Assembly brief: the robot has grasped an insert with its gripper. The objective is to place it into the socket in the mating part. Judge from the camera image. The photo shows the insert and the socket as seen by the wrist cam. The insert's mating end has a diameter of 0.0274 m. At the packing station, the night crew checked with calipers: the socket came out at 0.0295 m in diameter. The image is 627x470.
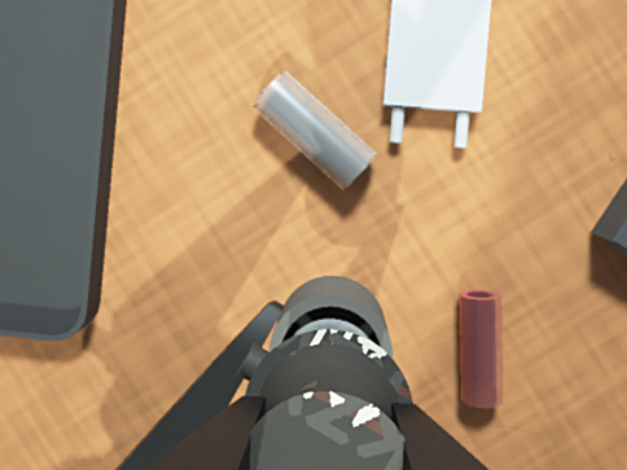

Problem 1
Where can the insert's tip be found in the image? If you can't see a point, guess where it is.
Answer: (329, 366)
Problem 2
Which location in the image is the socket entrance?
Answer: (330, 357)
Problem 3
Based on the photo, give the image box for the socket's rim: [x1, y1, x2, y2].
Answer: [280, 306, 381, 407]
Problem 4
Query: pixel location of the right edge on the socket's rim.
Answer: (381, 360)
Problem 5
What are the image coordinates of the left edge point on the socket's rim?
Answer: (279, 354)
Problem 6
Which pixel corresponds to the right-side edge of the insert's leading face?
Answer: (376, 368)
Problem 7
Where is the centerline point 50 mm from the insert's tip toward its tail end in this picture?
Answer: (326, 448)
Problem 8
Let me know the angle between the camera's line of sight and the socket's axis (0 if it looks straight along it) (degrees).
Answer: 18°
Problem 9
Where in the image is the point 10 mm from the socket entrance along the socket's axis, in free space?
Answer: (330, 368)
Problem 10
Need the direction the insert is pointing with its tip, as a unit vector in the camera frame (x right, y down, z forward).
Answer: [0.02, -0.01, 1.00]
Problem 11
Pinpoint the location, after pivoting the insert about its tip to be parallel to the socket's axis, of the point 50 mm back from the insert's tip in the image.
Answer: (325, 448)
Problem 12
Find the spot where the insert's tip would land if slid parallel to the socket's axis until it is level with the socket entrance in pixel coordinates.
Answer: (330, 360)
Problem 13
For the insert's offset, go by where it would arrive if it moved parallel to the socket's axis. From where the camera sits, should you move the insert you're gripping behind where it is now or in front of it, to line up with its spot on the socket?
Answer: In front
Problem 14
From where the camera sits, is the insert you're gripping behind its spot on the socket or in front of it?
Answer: Behind
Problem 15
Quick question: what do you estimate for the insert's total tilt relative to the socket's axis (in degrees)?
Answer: 0°
